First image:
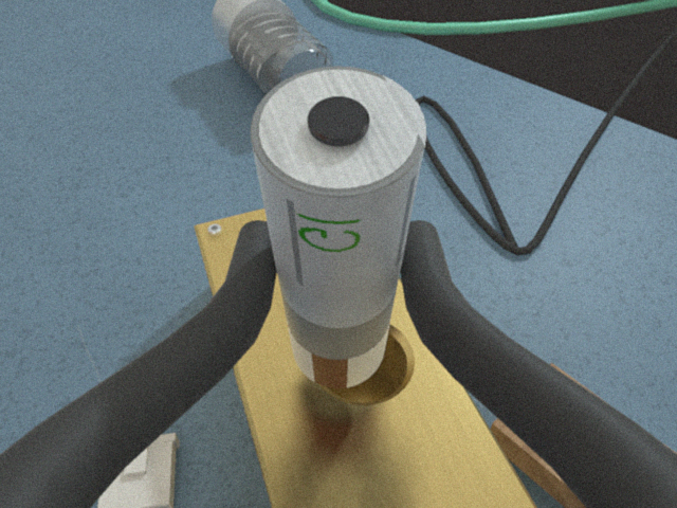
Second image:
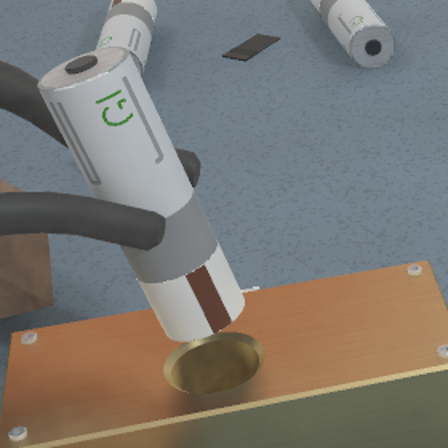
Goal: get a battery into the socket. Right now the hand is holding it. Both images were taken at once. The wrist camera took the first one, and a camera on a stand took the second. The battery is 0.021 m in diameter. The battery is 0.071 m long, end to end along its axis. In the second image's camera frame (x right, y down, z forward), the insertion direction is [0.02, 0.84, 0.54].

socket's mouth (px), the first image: (362, 358)
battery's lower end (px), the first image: (338, 343)
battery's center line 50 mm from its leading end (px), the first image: (338, 219)
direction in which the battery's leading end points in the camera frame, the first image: [0.00, 0.51, 0.86]
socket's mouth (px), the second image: (214, 361)
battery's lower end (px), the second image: (205, 316)
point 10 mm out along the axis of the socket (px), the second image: (207, 329)
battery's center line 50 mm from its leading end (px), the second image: (121, 145)
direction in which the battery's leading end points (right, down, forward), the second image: [0.25, 0.82, 0.52]
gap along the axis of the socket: 9.8 mm
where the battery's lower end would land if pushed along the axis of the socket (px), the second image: (212, 347)
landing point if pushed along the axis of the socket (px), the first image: (338, 366)

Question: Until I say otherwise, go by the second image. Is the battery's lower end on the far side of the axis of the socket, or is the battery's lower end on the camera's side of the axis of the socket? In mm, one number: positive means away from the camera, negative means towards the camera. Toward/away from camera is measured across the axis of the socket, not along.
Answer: 6.3

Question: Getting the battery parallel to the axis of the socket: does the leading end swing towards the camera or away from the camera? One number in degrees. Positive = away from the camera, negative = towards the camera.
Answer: 5

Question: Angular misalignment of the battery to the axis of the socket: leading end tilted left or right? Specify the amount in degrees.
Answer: right, 12°

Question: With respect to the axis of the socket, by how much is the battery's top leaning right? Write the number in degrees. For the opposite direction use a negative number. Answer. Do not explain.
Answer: -12

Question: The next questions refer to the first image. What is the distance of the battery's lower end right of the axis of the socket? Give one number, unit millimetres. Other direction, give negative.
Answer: -5.7

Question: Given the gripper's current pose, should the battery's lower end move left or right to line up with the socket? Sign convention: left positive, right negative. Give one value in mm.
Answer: -5.7
